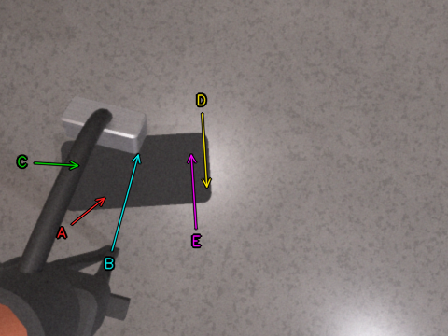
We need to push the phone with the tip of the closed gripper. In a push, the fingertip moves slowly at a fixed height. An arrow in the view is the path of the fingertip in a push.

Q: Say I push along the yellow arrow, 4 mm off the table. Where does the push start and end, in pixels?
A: From (202, 113) to (206, 186)

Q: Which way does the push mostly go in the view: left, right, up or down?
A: down

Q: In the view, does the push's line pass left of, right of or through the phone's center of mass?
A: Right of it

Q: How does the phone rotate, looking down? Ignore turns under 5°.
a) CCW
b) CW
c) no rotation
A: b
